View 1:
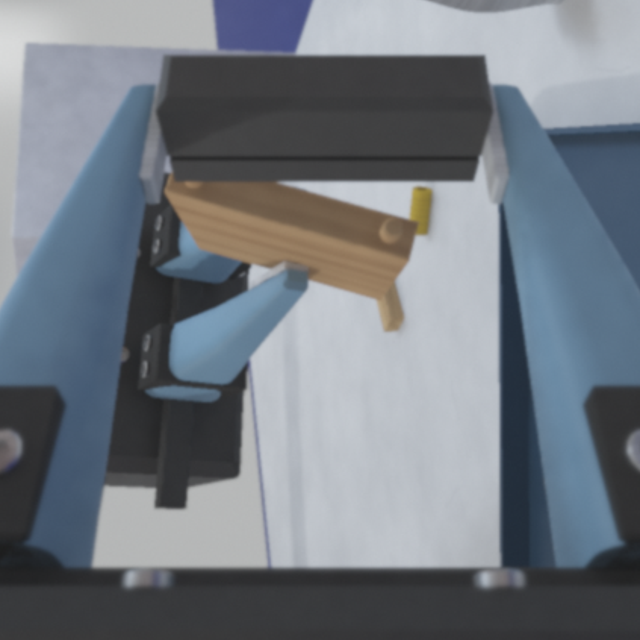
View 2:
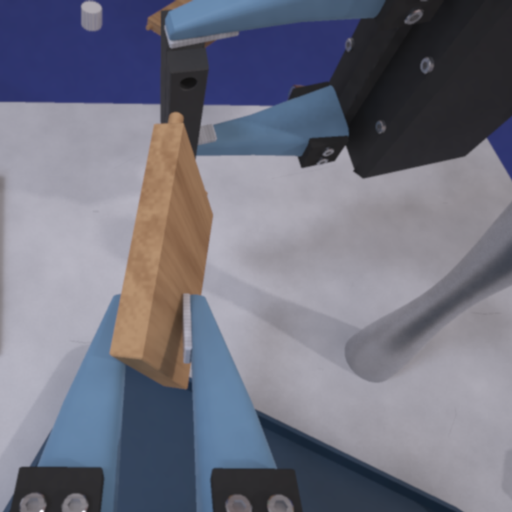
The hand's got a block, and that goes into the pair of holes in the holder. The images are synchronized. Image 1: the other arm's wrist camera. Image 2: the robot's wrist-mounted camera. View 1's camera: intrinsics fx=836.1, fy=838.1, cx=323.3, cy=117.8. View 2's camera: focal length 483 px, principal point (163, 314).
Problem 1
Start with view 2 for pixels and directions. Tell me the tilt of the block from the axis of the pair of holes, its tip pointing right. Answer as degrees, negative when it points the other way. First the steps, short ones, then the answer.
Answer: Tip at (191, 158)
50 mm back along its center line: (167, 299)
If it were straight, that would be at (212, 301)
The difference has a component of 44.2 px left
At about 3.21 px/mm, that's 44.2 / 3.21 = 13.8 mm
Its tail end leans asin(13.8 / 50) = 16° that way, so its tip points right
Answer: 16

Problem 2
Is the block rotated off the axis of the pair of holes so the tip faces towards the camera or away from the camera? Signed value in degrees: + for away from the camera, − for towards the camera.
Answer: 4

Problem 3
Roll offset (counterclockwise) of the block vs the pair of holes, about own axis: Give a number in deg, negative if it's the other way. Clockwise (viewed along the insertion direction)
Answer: 15

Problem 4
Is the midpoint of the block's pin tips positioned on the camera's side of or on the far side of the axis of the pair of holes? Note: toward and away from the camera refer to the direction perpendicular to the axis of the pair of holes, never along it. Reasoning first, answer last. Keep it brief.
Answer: View 2: tip at (191, 158), pair of holes at (184, 125)
View 1: tip at (291, 199), pair of holes at (324, 155)
Let g be the gap along the axis, d the offset away from view 2's camera, and s the offset to the right in view 2
s ≈ 0.5 mm
In view 2 it looks 10.5 mm out along the axis: 0.84 g + 0.55 d = 10.5
In view 1 it looks -6.8 mm across the axis (right is positive): 0.99 d - 0.14 s = -6.8
Solving: g = 17.0 mm, d = -6.8 mm
Answer: camera's side

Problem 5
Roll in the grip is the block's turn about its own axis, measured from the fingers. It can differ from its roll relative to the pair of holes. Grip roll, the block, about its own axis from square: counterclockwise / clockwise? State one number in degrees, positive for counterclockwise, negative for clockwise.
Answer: 15

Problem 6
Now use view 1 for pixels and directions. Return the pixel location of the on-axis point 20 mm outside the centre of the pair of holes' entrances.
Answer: (324, 208)

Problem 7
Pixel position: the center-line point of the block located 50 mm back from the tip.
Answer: (292, 244)

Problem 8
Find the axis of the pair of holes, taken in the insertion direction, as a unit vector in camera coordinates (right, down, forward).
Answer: [0.00, -0.58, -0.81]

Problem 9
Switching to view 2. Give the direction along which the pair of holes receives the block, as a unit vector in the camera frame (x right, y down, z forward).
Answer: [-0.12, -0.97, 0.21]

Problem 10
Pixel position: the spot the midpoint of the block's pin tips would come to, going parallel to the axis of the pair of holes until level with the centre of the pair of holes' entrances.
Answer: (184, 113)

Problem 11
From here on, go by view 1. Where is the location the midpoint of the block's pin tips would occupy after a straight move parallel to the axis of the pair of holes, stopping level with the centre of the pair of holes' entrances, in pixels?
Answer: (288, 153)
